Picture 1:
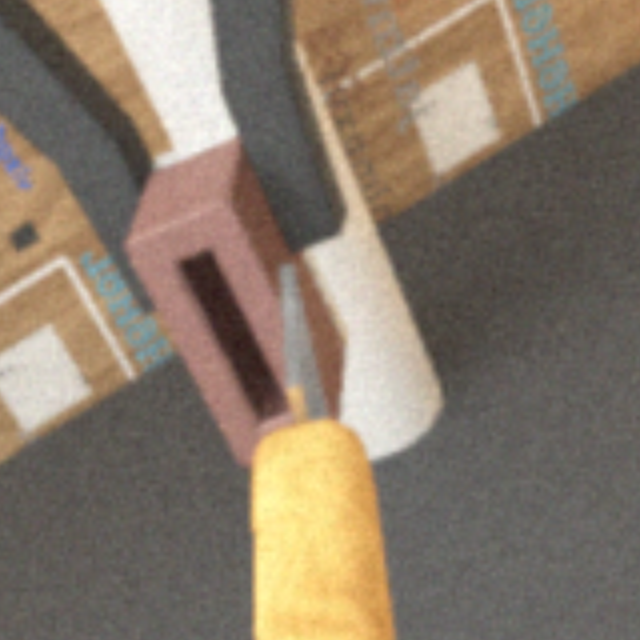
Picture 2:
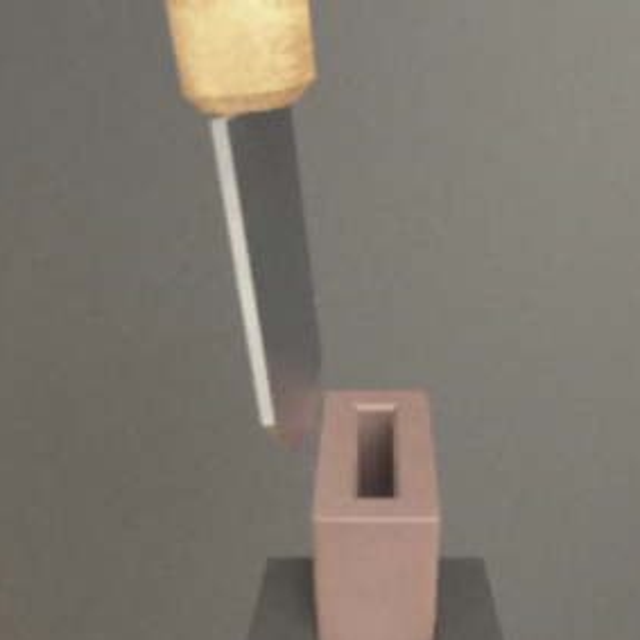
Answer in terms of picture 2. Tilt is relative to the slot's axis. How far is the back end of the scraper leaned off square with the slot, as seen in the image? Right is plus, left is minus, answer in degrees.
-4.8°
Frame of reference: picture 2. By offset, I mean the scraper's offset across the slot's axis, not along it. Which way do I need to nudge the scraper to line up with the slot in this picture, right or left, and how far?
Right, 11 mm
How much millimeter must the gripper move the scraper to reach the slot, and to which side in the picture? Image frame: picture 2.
11 mm to the right
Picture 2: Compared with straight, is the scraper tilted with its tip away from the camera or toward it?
It's tilted with its tip toward the camera.
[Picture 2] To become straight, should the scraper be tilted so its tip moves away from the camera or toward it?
It should be tilted so its tip moves away from the camera.
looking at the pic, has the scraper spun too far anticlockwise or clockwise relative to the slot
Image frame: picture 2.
clockwise
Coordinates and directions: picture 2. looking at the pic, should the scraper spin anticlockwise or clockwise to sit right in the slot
anticlockwise
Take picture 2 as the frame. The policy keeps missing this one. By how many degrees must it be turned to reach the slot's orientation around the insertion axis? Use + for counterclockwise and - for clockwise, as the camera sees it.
12.4°
